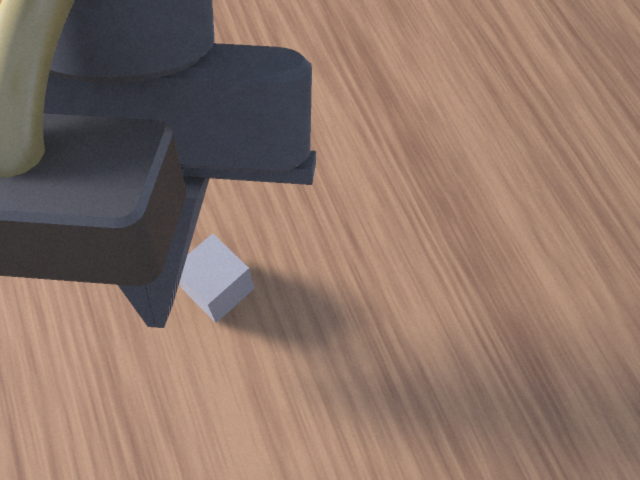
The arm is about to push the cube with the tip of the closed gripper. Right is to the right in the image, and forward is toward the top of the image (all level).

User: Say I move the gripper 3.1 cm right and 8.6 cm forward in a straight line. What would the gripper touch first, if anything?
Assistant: Nothing
